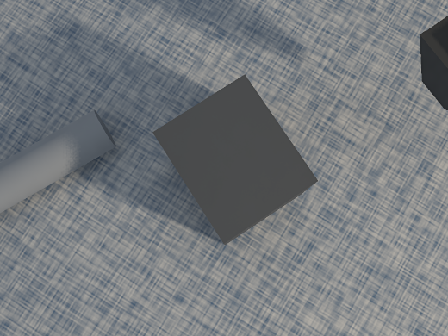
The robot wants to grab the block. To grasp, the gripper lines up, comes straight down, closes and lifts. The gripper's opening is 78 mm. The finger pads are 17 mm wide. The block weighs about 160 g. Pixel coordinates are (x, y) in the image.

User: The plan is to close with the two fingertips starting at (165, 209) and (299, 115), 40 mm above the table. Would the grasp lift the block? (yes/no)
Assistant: yes
